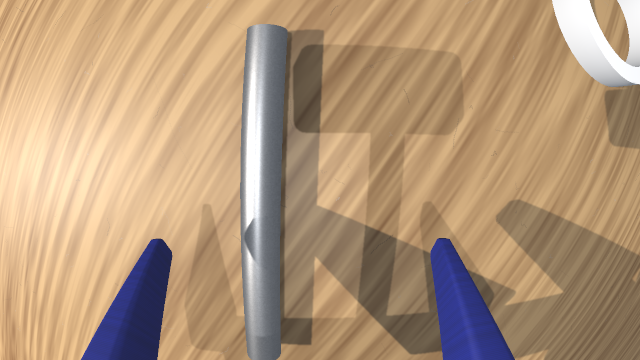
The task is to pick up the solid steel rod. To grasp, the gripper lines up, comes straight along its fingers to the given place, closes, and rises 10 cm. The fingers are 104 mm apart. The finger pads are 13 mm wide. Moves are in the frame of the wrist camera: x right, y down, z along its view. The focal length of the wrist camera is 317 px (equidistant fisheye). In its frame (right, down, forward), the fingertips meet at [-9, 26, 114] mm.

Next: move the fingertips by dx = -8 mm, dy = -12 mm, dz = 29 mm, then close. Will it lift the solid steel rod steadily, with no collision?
Yes.

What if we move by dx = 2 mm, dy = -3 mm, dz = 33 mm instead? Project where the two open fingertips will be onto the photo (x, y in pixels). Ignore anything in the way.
[201, 227] and [414, 226]

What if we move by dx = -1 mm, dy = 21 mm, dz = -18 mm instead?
[150, 309] and [444, 313]

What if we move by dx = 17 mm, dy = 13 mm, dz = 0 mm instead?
[208, 280] and [470, 274]

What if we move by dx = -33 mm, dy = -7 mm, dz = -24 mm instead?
[67, 232] and [355, 243]

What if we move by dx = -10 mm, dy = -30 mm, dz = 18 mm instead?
[164, 171] and [398, 168]
